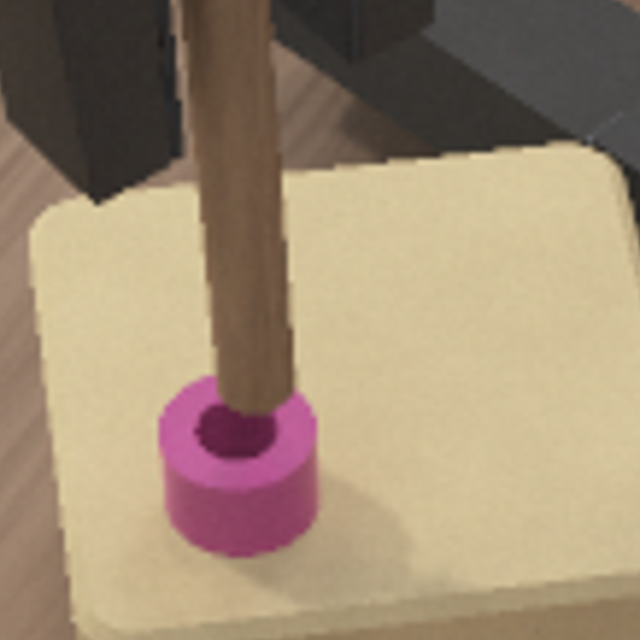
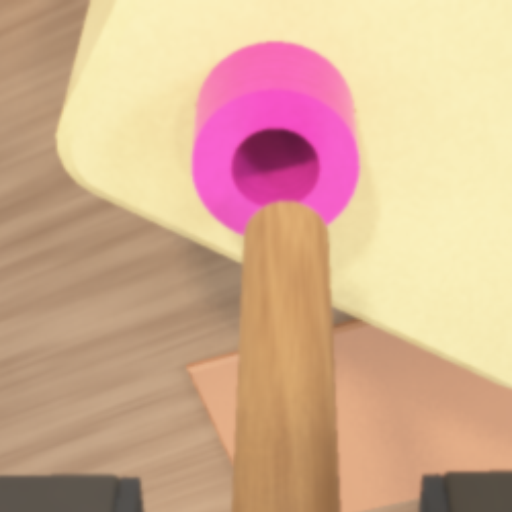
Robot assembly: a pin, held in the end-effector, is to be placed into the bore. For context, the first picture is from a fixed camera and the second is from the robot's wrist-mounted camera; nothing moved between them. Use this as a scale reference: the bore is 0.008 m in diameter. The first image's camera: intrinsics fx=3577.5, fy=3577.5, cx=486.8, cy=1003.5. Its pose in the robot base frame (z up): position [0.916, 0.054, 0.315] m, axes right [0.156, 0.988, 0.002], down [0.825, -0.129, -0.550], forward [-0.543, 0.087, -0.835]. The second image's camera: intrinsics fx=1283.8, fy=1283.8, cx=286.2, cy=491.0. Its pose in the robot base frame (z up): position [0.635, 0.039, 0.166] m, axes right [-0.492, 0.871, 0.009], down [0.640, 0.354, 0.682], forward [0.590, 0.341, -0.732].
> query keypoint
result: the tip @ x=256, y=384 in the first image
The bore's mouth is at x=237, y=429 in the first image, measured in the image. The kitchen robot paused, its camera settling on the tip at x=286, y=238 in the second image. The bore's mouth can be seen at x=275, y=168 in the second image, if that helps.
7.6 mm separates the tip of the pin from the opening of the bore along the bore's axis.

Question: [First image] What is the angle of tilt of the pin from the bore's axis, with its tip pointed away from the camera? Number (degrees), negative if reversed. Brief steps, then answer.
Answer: If it were straight, the pin would be seen about 43° from end-on
It's seen about 43° from end-on
Its tail end leans 43 - 43 = 0°
Answer: 0
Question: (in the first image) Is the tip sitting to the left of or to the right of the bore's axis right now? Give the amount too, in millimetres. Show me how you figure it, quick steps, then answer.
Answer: Tip at x=256, y=384, bore at x=237, y=429
Gap along the axis ≈ 7.6 mm
Pushed straight in, it lands at x=260, y=440
Its miss has a component of 22.4 px to the right
Scale that way ≈ 10.62 px/mm
Offset = 22.4 / 10.62 = 2.1 mm
Answer: 2.1 mm right
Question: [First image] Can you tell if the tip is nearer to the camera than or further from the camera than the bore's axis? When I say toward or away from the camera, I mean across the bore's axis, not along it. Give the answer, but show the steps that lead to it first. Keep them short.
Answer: The first image: tip at x=256, y=384, bore at x=237, y=429
The second image: tip at x=286, y=238, bore at x=275, y=168
Let g be the gap along the axis, d the offset away from the first image's camera, and s the offset to the right in the first image
s ≈ 2.1 mm
In the first image it looks 4.0 mm out along the axis: 0.68 g + 0.74 d = 4.0
In the second image it looks 5.8 mm out along the axis: 0.48 g - 0.73 d + 0.48 s = 5.8
Solving: g = 7.6 mm, d = -1.6 mm
Answer: nearer
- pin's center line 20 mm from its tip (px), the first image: x=243, y=228
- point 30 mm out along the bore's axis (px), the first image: x=217, y=194
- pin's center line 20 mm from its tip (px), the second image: x=286, y=384
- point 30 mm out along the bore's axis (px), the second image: x=276, y=376
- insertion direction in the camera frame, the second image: [-0.01, -0.68, 0.73]
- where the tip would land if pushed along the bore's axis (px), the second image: x=285, y=193
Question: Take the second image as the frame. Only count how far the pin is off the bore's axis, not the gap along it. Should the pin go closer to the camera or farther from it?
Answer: Closer
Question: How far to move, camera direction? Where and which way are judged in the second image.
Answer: 2.5 mm toward the camera.
